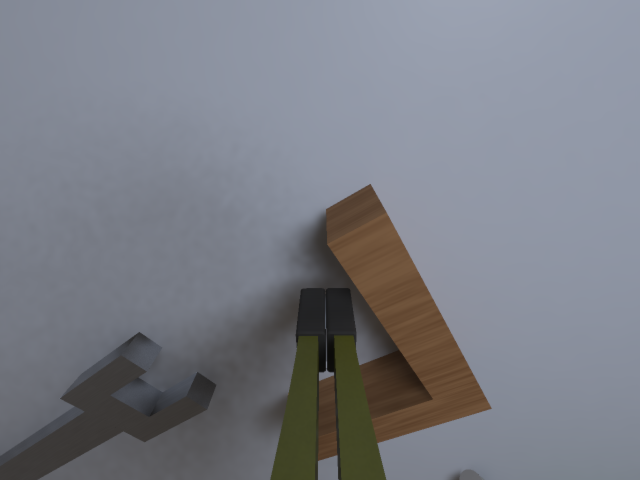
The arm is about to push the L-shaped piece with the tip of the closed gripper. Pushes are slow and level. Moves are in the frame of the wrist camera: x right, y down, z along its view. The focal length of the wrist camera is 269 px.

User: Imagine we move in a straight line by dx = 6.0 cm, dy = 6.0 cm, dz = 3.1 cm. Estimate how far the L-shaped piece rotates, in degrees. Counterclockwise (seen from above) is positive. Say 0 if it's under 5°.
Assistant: 0

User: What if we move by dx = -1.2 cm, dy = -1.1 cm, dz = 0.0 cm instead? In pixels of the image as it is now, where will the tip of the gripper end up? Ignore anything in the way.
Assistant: (295, 279)

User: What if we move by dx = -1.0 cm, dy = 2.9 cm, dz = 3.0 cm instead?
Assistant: (304, 350)
